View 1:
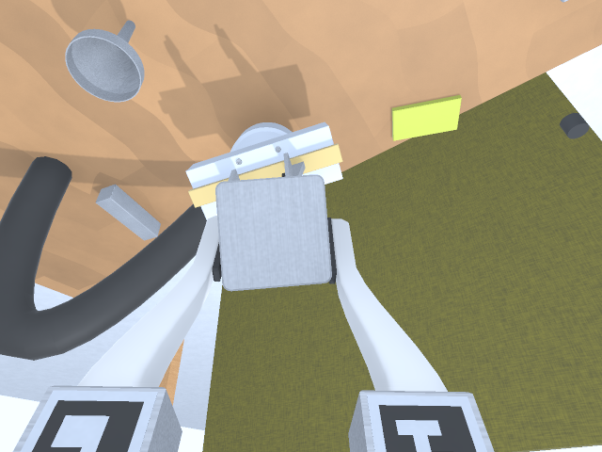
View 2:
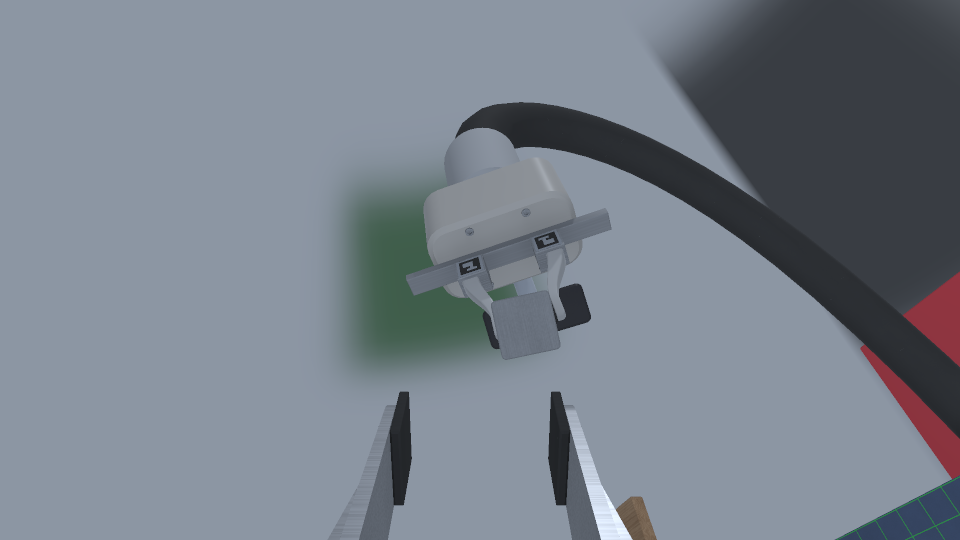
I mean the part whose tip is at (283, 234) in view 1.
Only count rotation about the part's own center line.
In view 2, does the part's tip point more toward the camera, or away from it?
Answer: toward
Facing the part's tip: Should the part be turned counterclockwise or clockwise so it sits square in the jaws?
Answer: counterclockwise
